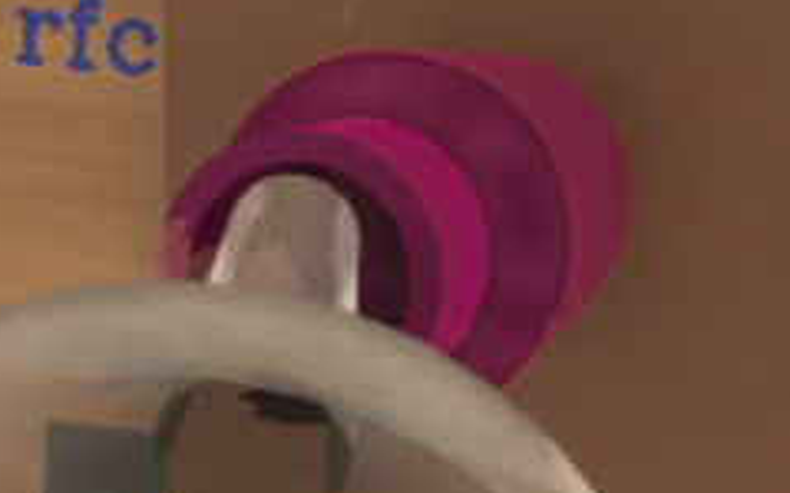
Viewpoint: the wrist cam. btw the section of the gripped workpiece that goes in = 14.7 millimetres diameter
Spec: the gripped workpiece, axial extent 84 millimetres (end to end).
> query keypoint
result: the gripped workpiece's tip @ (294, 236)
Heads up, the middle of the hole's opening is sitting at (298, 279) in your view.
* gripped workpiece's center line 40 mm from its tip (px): (254, 442)
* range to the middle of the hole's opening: 19.8 cm
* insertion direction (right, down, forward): [0.15, -0.29, 0.95]
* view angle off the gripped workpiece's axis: 23 degrees
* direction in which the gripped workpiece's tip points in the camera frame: [0.00, -0.57, 0.82]
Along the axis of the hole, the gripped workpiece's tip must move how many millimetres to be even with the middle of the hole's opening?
Hard to tell from nearly end-on: about 0 to 7 mm. A look from the side would help.
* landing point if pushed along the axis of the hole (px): (303, 233)
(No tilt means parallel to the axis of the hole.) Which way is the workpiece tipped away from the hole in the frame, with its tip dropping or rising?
rising
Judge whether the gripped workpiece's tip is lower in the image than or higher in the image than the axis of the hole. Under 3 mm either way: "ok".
higher
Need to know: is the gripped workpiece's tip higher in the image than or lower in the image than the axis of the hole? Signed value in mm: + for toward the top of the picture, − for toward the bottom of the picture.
4.2
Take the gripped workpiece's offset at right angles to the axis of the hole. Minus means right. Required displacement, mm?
0.6 mm
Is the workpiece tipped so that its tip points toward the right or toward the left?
Its tip points toward the left.
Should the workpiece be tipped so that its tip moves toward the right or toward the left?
Its tip should move toward the right.
